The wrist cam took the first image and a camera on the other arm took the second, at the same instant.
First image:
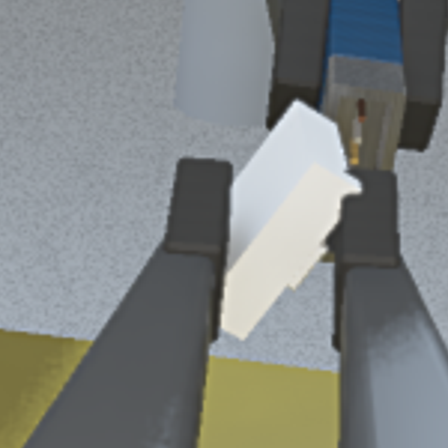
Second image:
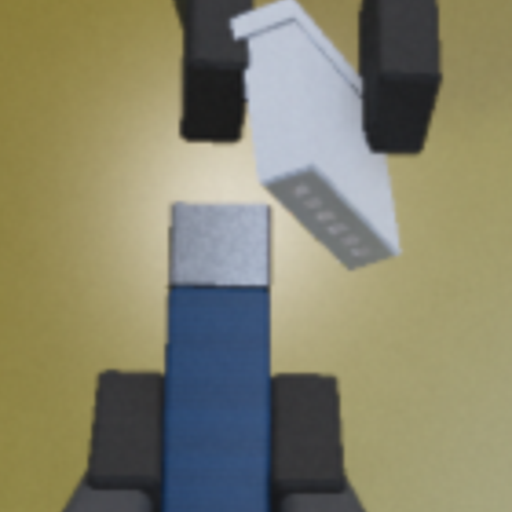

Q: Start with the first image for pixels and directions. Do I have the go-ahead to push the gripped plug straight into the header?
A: No. Tilt the gripped plug's back end 6° to the left, pivoting on its leading end. Roll it 28° anticlockwise, as seen from its back end. Shift the gripped plug 9 mm to the right and 2 mm further from the camera. Then push it straight in.
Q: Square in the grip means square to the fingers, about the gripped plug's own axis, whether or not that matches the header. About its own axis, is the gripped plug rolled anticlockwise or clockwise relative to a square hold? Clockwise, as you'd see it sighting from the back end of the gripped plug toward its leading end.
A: Clockwise
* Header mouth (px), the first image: [352, 178]
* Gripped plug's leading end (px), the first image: [265, 177]
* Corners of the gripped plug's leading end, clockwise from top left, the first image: [295, 98], [335, 123], [235, 252], [196, 230]
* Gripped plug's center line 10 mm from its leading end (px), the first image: [272, 223]
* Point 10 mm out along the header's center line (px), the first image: [353, 223]
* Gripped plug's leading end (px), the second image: [332, 222]
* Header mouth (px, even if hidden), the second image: [219, 269]
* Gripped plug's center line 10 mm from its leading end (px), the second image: [318, 121]
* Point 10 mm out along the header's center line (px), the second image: [221, 168]
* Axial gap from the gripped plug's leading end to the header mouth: 4 mm
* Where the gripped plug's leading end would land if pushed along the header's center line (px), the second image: [332, 266]
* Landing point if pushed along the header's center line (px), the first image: [266, 159]
